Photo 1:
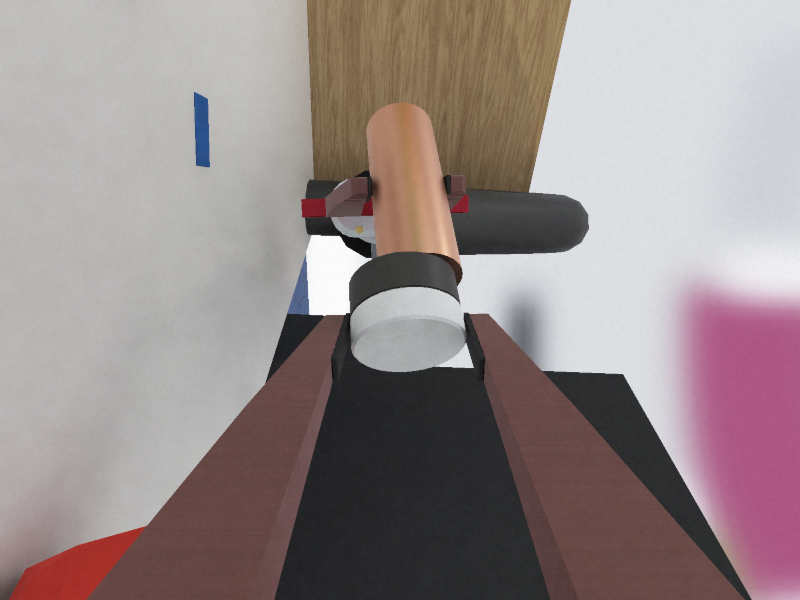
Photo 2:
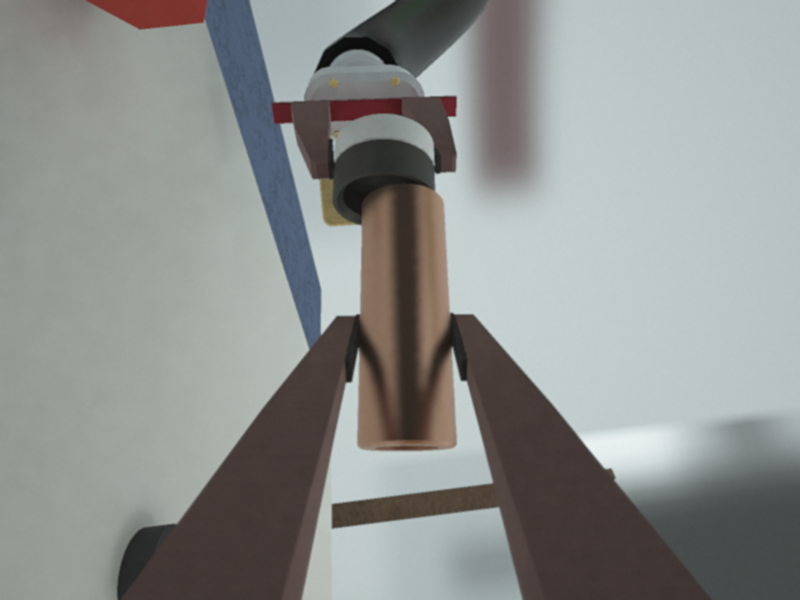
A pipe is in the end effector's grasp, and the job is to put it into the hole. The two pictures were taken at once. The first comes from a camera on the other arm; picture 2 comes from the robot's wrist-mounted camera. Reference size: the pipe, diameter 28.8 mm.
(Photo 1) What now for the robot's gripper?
Shift the pipe 6.6 mm left. Then push it straight in.
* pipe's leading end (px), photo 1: (420, 279)
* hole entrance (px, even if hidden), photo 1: (402, 285)
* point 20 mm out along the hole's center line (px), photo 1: (396, 240)
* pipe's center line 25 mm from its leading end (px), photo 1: (413, 225)
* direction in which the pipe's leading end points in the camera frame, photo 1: [0.09, 0.82, -0.56]
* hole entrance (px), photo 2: (384, 203)
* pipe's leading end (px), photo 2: (403, 207)
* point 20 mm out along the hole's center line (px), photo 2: (384, 254)
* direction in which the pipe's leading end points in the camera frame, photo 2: [-0.01, -0.93, 0.38]
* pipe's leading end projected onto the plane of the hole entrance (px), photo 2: (403, 203)
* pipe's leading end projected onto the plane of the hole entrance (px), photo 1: (421, 283)
